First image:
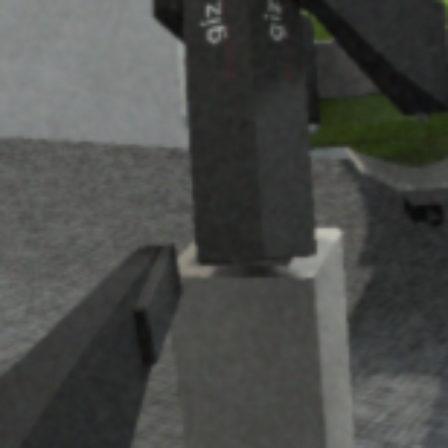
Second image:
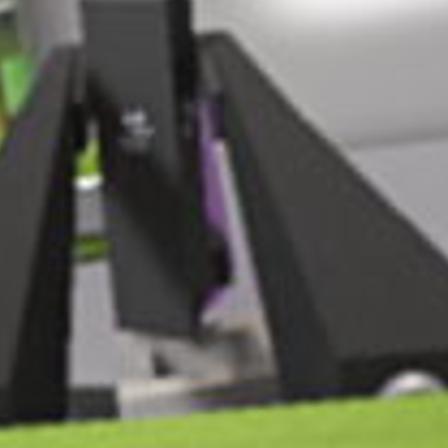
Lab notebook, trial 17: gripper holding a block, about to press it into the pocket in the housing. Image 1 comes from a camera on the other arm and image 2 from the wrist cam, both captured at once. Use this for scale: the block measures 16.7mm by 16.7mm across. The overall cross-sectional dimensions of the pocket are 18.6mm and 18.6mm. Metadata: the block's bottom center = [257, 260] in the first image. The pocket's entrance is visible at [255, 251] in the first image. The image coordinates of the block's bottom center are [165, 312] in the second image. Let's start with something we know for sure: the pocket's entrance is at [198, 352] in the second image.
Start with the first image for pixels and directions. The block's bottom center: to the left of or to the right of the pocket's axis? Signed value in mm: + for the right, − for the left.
+0.3
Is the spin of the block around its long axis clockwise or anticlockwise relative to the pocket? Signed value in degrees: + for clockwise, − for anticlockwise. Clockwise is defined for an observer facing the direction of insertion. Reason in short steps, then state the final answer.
Across its bottom, its midline runs from [226, 261] to [290, 258]
Matched to the pocket, that would run from [219, 262] to [297, 257]
So it's rolled about 22° clockwise
Final answer: +22
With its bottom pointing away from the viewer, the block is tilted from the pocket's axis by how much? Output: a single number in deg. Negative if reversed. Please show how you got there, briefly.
If it were straight, the block would be seen about 71° from end-on
It's seen about 89° from end-on
Its back end leans 89 - 71 = 18° away from the viewer, so its bottom points toward the viewer
Final answer: -18
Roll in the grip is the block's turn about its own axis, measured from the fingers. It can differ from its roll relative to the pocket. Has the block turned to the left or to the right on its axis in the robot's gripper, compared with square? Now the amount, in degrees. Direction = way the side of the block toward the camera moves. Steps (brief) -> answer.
Across its bottom, its midline runs from [226, 261] to [290, 258]
Square in the fingers, that would run from [219, 262] to [296, 257]
So it's rolled about 20° to the left
Final answer: left, 20°
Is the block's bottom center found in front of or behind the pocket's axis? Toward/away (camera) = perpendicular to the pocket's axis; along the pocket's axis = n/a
in front
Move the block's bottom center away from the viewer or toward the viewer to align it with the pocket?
away
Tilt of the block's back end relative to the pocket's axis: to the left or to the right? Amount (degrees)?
right, 1°
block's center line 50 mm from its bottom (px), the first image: [241, 8]
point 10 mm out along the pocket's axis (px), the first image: [251, 205]
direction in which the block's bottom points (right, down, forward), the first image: [0.07, 1.00, -0.02]
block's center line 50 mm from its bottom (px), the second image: [145, 95]
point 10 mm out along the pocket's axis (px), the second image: [189, 302]
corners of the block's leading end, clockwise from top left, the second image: [142, 286], [211, 295], [191, 341], [118, 330]
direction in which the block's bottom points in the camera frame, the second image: [0.09, 0.94, 0.32]
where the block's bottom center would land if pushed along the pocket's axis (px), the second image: [168, 329]
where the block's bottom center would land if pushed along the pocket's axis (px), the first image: [259, 277]
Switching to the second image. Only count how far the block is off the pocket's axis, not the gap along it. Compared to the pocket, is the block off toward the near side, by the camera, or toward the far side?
Toward the far side, 15.6 mm.
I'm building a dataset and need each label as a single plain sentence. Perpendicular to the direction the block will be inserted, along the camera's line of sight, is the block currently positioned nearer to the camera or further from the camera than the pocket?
It is positioned further from the camera.
